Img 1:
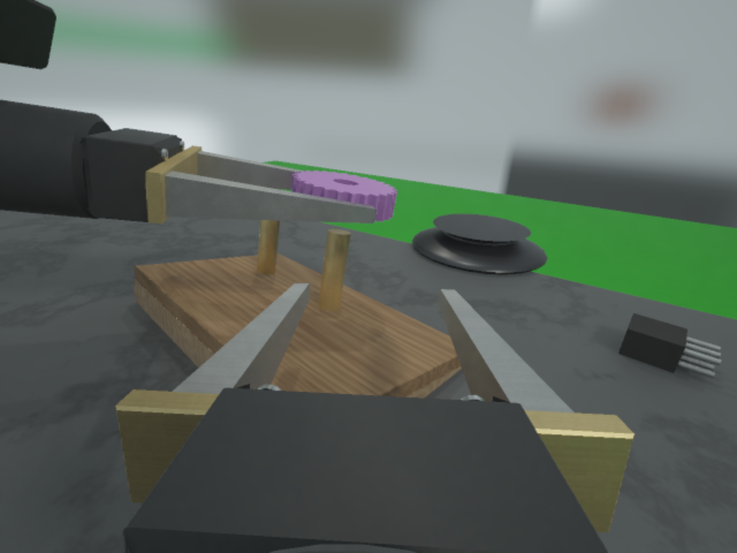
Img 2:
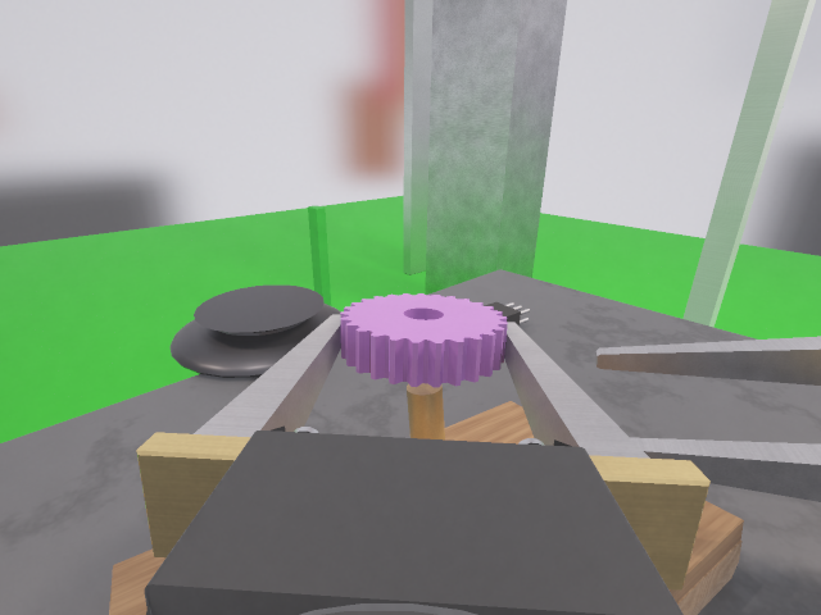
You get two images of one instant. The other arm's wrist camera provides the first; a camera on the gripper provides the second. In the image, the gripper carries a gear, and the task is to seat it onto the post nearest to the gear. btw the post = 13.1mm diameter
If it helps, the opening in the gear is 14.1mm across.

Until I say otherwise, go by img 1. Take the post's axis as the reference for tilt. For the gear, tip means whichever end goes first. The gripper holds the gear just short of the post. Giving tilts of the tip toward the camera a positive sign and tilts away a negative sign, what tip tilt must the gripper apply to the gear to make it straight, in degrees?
+6°
